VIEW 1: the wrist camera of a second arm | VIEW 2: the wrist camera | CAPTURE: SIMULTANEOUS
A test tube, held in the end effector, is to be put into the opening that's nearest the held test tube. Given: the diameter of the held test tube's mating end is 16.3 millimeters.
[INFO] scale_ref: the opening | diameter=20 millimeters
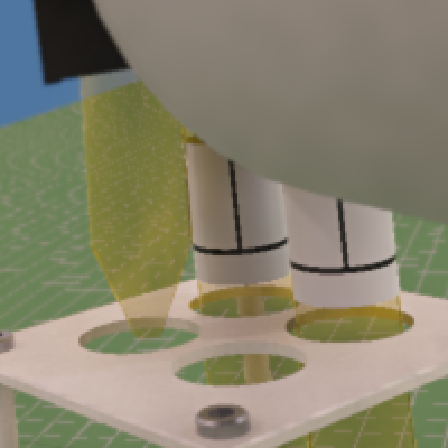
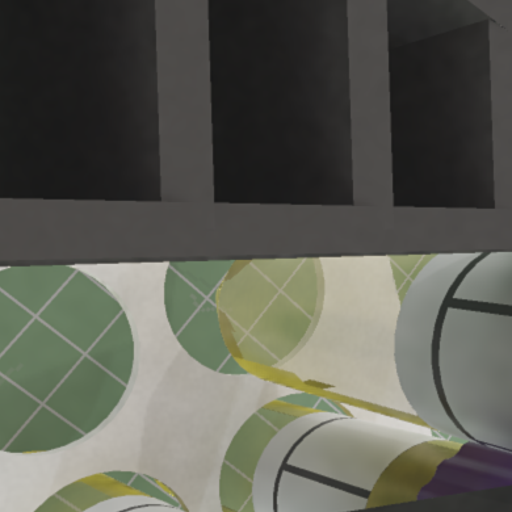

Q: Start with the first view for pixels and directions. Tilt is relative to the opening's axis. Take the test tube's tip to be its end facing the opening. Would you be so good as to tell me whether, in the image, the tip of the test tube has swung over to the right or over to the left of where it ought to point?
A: It has swung 1.9° over to the left.
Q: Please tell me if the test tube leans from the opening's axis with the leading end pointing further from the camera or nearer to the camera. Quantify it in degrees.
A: 0.8 degrees nearer
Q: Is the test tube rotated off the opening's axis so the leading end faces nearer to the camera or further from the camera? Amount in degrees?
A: 0.8 degrees nearer
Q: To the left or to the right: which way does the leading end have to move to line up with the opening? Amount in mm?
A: 1.3 mm left
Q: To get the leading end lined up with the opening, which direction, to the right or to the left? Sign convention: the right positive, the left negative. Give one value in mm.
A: -1.3
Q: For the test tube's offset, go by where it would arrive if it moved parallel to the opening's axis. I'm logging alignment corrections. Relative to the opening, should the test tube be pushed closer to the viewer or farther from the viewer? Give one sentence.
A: It should be pushed farther from the viewer.
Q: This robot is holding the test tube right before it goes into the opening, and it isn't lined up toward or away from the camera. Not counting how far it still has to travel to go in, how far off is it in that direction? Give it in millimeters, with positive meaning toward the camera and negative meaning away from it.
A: +1.7 mm
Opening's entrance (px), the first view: (139, 334)
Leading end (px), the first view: (148, 335)
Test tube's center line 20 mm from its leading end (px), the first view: (139, 209)
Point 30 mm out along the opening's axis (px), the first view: (121, 148)
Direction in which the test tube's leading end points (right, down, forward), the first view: [0.07, 1.00, -0.03]
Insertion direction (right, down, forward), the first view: [0.10, 0.99, -0.02]
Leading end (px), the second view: (232, 296)
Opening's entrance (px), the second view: (248, 290)
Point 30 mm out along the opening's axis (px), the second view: (386, 301)
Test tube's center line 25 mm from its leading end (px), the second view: (342, 315)
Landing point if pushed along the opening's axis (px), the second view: (231, 296)
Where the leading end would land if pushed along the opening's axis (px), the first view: (148, 337)
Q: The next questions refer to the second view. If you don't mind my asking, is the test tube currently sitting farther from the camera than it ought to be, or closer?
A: closer
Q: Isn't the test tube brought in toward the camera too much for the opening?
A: Yes
